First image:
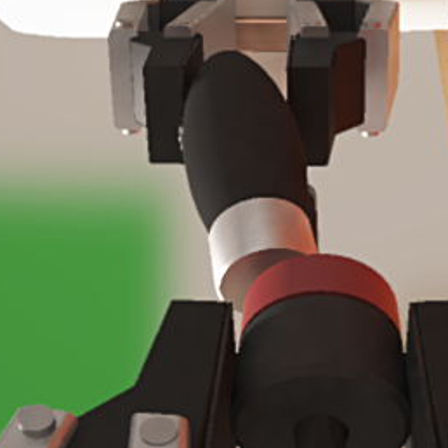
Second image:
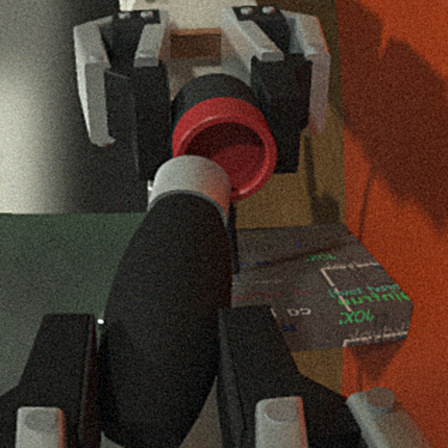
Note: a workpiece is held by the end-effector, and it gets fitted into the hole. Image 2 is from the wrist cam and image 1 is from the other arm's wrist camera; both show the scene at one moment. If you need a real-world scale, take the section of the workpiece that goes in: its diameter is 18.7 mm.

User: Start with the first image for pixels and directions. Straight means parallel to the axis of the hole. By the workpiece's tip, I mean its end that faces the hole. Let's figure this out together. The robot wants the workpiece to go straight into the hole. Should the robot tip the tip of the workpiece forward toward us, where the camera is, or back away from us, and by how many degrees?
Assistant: Forward toward us, 11 degrees.

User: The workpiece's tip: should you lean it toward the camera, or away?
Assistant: toward

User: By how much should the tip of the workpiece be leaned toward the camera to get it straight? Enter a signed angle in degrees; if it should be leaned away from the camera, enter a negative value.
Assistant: 11°

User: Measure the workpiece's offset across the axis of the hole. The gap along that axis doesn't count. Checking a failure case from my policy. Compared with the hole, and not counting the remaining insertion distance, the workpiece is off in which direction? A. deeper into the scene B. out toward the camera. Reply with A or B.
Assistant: B

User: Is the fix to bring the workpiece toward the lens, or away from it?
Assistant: Away from the lens, 3 mm.

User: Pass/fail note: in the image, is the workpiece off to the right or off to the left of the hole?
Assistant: Off to the left

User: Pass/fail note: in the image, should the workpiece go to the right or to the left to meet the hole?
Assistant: To the right

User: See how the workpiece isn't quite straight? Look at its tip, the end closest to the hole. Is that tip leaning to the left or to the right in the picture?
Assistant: Right

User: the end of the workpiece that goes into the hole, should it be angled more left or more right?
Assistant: left
